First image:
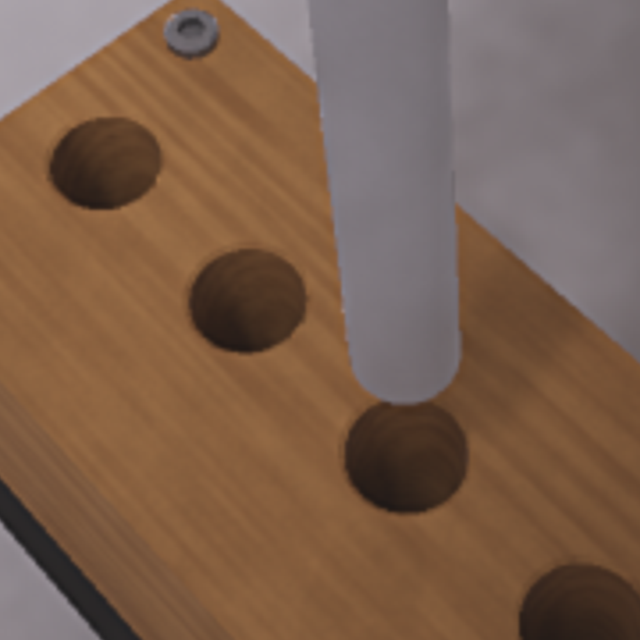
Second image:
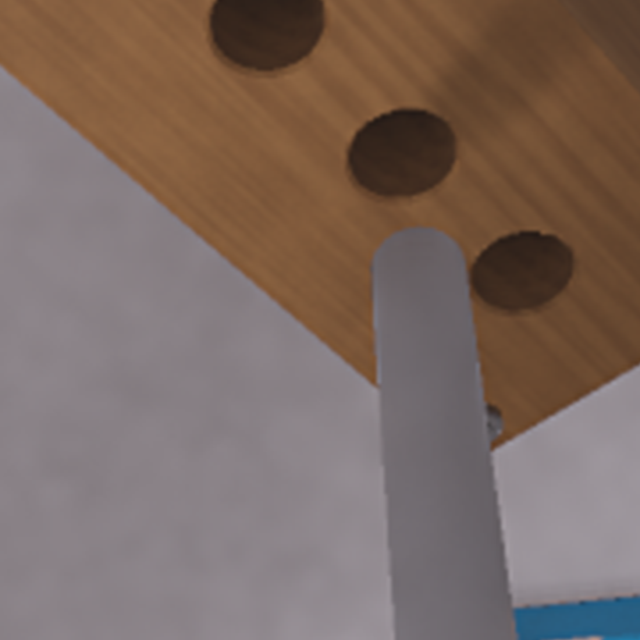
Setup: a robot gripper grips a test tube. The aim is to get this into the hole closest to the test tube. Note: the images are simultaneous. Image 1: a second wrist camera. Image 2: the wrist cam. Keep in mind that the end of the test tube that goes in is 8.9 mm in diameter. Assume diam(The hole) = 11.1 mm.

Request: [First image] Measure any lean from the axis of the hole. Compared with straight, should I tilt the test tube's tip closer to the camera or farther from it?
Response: Farther from the camera.

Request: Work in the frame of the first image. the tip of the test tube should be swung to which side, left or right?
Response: left

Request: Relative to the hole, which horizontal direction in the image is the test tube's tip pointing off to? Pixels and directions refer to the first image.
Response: Right

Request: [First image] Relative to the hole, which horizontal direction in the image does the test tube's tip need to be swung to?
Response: Left
